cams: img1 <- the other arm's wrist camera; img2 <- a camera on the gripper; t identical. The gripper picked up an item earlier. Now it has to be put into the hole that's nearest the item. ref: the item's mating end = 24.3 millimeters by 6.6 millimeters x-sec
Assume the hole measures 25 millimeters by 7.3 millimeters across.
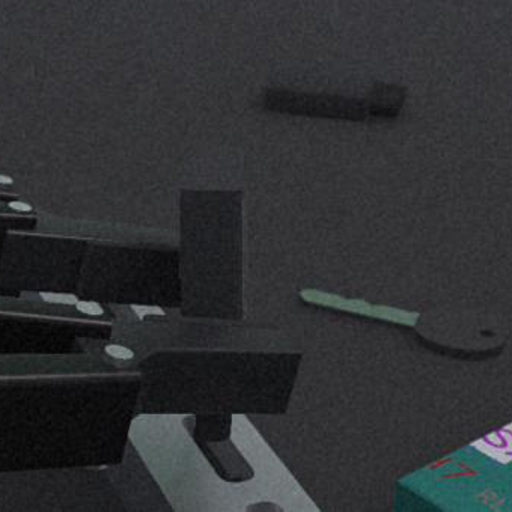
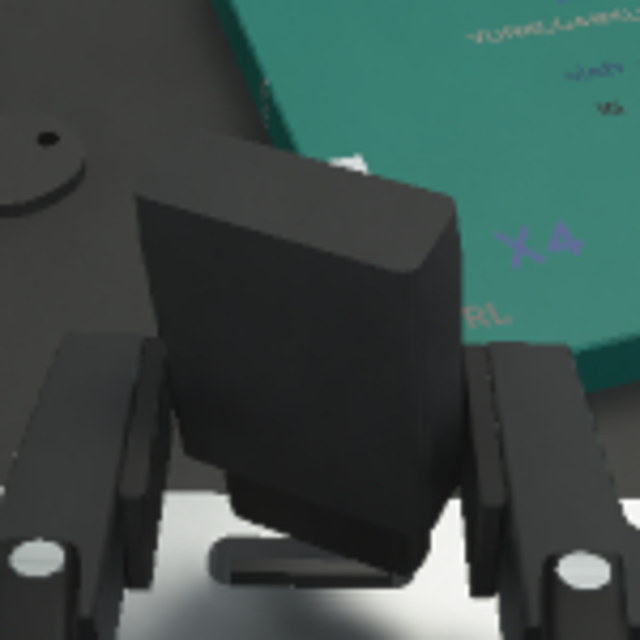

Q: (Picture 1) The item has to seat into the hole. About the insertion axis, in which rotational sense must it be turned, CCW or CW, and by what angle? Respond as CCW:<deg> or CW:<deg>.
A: CCW:26
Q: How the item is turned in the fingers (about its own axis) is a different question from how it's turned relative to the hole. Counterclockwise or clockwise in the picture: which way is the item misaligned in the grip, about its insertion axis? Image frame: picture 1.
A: clockwise
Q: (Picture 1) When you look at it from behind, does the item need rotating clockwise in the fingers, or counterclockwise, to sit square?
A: counterclockwise
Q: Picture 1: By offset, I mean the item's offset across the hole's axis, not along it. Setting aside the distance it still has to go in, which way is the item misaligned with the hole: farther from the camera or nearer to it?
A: Nearer
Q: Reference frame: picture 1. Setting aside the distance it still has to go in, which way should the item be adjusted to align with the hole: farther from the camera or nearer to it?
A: Farther
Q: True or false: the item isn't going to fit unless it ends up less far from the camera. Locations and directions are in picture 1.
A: False
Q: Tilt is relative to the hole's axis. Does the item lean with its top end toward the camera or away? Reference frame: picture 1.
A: away
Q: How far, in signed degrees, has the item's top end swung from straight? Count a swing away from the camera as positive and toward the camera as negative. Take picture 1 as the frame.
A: +5°
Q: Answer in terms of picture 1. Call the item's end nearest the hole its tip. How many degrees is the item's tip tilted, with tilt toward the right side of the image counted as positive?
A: 2°
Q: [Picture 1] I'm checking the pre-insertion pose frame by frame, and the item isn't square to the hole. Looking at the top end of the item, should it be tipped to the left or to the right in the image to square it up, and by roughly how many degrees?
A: To the right, about 2°
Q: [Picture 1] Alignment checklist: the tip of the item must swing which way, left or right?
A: left
